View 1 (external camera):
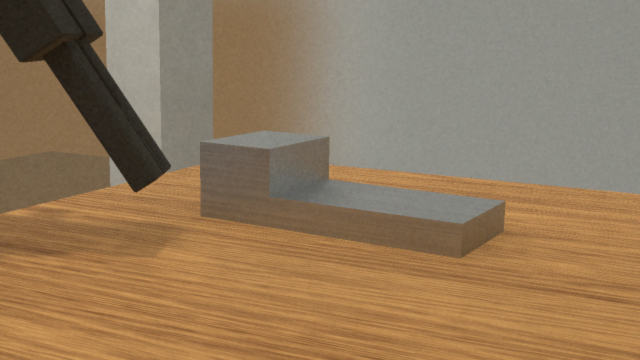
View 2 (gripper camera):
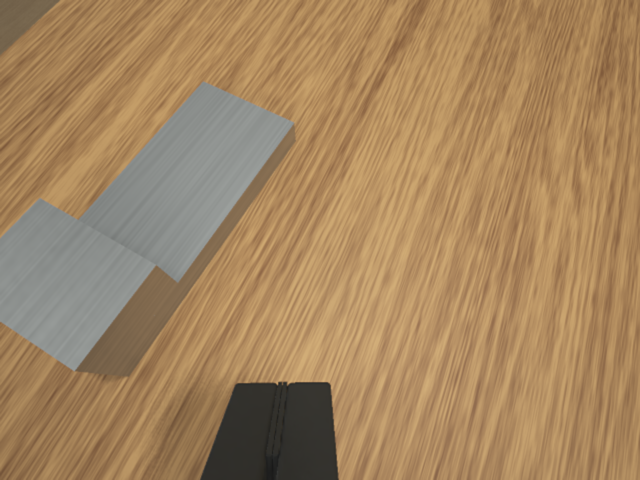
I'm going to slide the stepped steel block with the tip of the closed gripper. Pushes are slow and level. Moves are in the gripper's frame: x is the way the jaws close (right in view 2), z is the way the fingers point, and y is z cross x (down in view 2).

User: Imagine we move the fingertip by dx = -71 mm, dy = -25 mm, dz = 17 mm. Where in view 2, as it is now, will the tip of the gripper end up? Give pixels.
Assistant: (82, 304)

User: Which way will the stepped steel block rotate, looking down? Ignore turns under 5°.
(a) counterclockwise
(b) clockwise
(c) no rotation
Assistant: b

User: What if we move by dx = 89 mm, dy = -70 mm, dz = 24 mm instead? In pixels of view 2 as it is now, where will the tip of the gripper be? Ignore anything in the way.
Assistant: (534, 174)

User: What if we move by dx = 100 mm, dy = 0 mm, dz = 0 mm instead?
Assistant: (589, 392)

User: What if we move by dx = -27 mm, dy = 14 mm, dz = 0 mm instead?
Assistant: (200, 436)

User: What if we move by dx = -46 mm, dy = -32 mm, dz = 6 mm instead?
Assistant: (139, 296)
